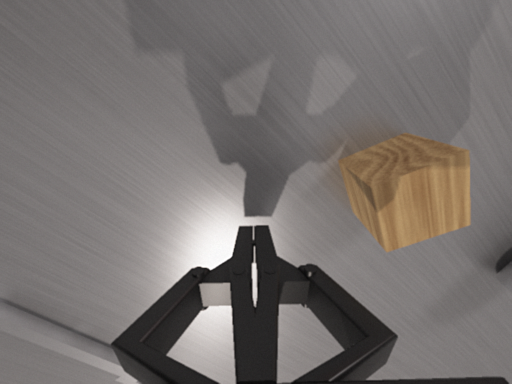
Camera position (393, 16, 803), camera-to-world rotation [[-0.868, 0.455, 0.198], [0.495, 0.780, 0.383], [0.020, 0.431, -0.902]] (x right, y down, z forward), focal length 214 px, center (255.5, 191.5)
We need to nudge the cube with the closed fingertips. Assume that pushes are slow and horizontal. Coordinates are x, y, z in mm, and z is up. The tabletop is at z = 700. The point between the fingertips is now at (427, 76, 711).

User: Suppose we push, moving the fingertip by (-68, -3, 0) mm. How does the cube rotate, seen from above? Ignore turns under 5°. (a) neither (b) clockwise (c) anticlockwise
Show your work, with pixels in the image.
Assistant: The push goes from (253, 234) to (378, 169).
In the image, it goes mostly right.
The center of mass is at (396, 188). Projected to the push's height, it's at (388, 183).
The push's line passes above the center of mass.
Pushing right, above the center of mass, turns it clockwise.
Answer: b
